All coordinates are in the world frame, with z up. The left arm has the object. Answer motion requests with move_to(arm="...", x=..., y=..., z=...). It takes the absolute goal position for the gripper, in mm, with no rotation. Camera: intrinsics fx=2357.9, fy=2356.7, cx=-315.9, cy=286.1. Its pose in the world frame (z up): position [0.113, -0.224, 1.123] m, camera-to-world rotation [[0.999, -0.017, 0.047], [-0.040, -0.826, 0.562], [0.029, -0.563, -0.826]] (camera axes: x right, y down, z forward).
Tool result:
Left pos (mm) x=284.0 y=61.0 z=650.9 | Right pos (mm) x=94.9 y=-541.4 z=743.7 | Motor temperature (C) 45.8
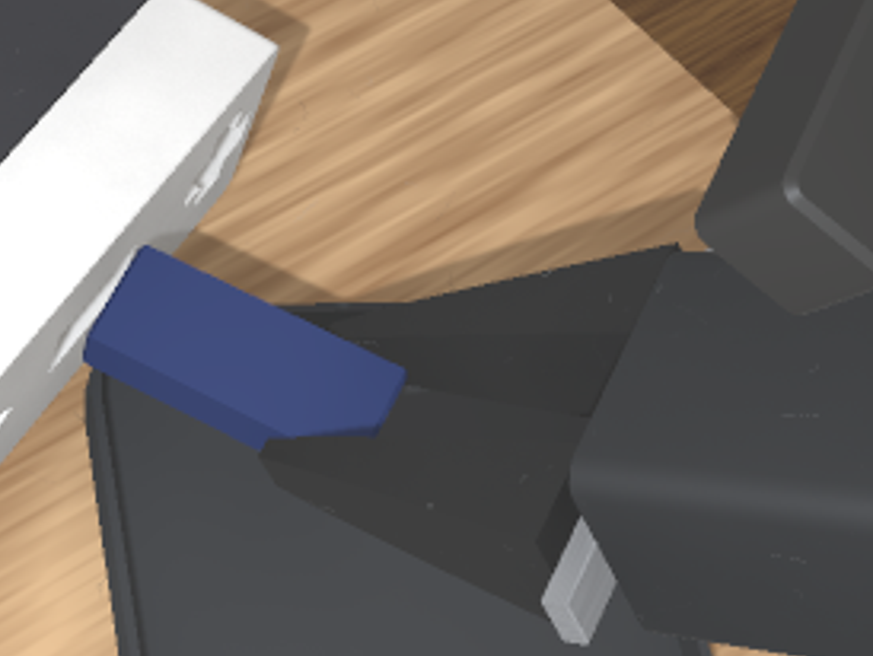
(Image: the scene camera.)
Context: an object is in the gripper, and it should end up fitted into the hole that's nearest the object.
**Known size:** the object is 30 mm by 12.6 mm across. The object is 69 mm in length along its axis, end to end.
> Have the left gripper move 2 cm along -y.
move_to(arm="left", x=284.0, y=41.0, z=650.9)

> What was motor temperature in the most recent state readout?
45.8 C
